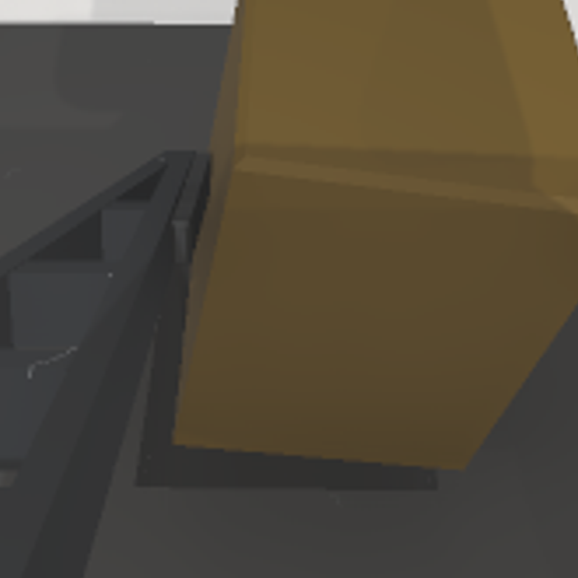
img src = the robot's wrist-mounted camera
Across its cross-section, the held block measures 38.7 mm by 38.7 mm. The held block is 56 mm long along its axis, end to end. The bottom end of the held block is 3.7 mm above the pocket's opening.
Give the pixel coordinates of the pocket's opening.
[289, 350]
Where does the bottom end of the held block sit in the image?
[317, 329]
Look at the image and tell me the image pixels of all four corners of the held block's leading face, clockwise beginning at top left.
[203, 213], [426, 240], [453, 465], [180, 441]
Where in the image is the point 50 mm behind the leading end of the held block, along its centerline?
[407, 90]
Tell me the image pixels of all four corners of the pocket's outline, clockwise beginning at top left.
[170, 238], [414, 240], [438, 490], [134, 487]
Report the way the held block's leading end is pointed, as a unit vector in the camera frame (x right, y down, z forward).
[-0.19, 0.74, 0.65]
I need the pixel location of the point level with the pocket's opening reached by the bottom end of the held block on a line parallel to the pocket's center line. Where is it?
[317, 342]
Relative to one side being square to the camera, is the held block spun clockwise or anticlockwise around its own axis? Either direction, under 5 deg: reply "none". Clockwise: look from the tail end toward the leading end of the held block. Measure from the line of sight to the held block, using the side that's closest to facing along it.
anticlockwise
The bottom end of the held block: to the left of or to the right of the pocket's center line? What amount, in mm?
right, 4.2 mm
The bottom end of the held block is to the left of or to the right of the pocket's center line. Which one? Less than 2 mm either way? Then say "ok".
right
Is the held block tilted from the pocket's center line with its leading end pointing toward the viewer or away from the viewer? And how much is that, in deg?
0 deg
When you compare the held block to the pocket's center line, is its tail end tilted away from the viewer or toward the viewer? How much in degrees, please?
0 deg
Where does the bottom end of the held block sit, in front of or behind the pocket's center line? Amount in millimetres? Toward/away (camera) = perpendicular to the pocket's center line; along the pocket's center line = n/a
behind, 1.3 mm
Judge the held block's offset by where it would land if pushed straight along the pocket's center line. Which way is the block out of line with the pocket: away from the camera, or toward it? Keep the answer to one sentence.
It is out of line away from the camera.
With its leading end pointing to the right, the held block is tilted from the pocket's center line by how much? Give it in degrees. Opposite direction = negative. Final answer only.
-11
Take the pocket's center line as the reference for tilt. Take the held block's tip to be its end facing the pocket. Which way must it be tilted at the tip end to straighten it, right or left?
right
